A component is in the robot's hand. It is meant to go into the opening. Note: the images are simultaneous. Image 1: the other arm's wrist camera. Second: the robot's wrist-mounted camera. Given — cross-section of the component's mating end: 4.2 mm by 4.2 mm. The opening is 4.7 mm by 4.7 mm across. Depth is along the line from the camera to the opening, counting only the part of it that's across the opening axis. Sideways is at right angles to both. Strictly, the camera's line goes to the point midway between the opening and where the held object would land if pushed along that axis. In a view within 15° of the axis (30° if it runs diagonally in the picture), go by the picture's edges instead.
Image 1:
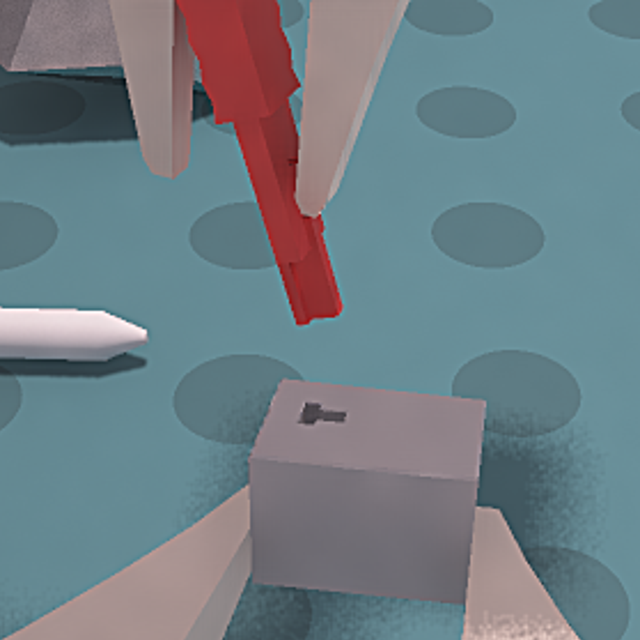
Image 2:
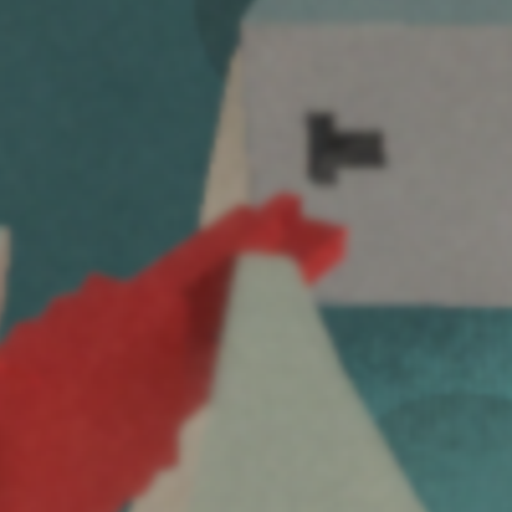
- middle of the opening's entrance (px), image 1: x=323, y=414
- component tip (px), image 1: x=322, y=314
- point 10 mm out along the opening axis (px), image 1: x=324, y=327
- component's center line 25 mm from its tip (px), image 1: x=244, y=53
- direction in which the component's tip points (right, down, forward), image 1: [0.19, 0.79, 0.59]
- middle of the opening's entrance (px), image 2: x=345, y=150
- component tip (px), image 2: x=313, y=233
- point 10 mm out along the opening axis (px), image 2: x=320, y=203
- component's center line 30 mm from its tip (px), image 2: x=37, y=446
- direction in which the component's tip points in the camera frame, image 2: [0.37, -0.42, 0.83]
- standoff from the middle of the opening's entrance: 11.9 mm
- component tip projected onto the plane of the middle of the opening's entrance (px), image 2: x=344, y=168
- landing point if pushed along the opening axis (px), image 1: x=320, y=419
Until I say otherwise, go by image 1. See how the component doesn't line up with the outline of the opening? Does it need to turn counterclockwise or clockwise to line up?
counterclockwise
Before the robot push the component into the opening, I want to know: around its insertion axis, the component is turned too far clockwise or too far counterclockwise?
Too far clockwise
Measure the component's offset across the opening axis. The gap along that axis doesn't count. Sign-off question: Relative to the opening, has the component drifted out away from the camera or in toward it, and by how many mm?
In toward the camera, 1.1 mm
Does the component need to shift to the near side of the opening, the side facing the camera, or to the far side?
far
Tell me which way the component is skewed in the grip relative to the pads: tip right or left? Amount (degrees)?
right, 22°
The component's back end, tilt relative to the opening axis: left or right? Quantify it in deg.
left, 16°
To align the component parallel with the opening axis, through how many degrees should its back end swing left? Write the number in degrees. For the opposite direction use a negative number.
-16
